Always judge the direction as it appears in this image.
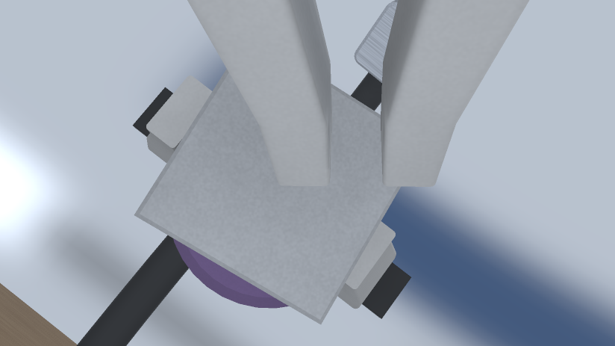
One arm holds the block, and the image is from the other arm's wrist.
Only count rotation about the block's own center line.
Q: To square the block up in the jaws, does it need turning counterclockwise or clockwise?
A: clockwise

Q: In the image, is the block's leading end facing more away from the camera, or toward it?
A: toward

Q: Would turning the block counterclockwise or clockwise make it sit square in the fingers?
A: clockwise
